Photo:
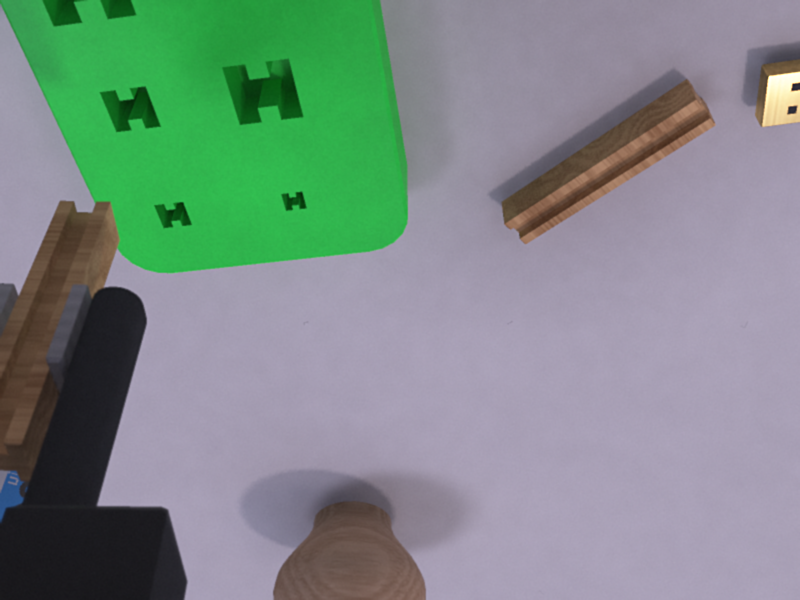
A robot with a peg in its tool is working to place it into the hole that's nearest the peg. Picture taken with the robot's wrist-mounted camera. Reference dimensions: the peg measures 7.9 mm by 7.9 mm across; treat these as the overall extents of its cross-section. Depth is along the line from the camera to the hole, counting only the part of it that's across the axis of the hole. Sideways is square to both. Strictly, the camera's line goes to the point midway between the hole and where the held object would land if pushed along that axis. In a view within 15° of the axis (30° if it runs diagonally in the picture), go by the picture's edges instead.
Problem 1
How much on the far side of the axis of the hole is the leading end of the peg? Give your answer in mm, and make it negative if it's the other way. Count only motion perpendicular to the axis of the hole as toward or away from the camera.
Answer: +0.5
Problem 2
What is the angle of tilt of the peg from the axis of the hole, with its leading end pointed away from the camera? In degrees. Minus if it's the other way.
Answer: 0
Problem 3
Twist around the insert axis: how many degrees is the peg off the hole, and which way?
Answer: 10°, clockwise
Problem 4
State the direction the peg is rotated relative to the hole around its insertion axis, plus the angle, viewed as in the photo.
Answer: clockwise, 10°
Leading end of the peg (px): (90, 219)
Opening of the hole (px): (130, 109)
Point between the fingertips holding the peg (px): (52, 306)
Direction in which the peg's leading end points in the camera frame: [0.00, -0.69, 0.72]
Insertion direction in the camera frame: [0.00, -0.69, 0.72]
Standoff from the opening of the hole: 31.4 mm
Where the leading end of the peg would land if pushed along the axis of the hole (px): (131, 112)
